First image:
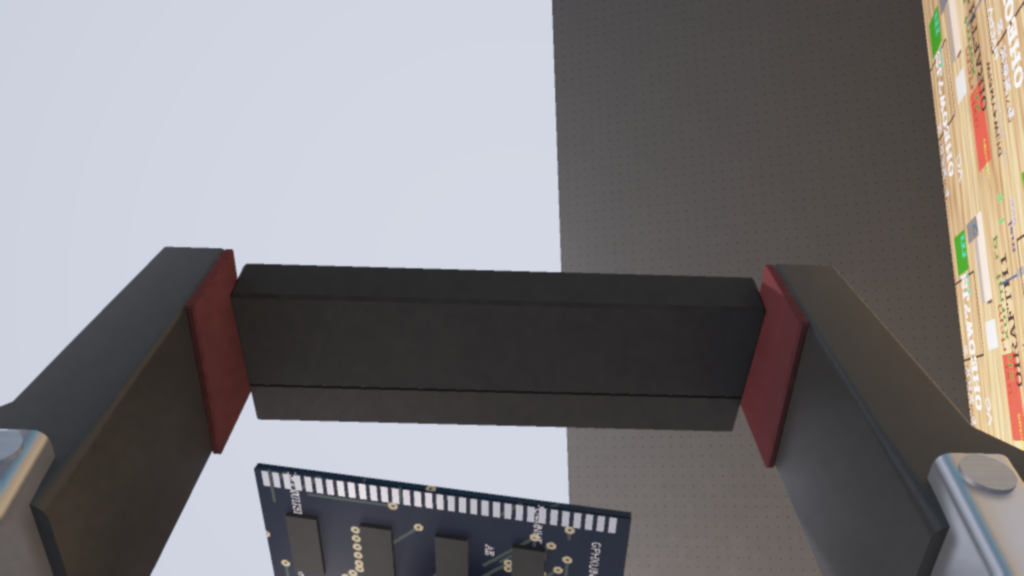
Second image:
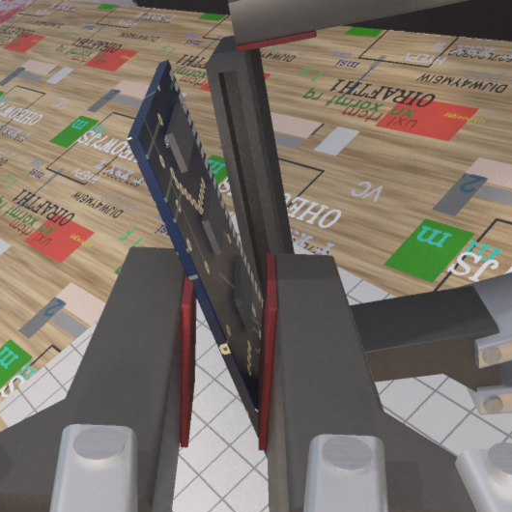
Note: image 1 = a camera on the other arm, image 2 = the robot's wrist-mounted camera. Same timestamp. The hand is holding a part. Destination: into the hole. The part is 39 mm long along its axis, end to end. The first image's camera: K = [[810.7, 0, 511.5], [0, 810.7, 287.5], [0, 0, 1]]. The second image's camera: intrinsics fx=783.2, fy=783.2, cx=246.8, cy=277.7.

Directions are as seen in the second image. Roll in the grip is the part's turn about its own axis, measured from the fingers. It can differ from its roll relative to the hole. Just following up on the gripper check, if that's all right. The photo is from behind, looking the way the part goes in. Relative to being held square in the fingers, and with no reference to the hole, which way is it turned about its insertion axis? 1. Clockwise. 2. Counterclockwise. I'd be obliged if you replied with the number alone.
2

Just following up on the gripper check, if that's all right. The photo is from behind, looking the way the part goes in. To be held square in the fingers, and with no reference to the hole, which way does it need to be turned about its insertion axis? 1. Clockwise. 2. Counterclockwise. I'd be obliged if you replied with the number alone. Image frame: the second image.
1

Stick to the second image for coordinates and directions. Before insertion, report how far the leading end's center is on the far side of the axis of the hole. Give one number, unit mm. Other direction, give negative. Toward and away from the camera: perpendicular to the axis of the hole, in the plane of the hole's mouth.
-8.7

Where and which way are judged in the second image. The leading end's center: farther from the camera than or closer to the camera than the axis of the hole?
closer

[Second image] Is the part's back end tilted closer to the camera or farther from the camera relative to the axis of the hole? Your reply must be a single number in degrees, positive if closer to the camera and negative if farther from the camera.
2

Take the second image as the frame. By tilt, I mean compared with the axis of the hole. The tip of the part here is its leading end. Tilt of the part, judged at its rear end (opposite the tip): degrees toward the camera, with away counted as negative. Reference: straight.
2°

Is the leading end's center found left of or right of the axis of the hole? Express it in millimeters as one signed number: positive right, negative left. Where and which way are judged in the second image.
-4.6

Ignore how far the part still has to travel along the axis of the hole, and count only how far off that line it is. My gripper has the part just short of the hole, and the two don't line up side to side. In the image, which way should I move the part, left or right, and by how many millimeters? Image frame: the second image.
Right, 4.6 mm

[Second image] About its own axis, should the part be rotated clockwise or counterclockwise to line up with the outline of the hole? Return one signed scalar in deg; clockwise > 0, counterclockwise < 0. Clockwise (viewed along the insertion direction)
9

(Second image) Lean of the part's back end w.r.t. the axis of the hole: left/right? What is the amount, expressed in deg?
6° right
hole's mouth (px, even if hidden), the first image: (496, 407)
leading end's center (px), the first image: (437, 489)
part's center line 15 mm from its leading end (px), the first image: (440, 548)
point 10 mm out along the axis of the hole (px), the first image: (495, 450)
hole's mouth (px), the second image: (257, 232)
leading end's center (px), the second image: (232, 234)
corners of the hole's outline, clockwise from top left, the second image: (217, 73), (236, 70), (290, 364), (275, 365)
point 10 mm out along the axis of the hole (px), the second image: (253, 253)
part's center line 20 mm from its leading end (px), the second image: (230, 288)
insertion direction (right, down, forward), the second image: [0.10, -0.48, 0.87]
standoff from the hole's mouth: 21.3 mm
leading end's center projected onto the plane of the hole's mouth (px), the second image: (245, 190)
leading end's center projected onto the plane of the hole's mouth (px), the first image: (434, 401)

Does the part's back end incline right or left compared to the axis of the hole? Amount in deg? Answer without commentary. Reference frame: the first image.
0°
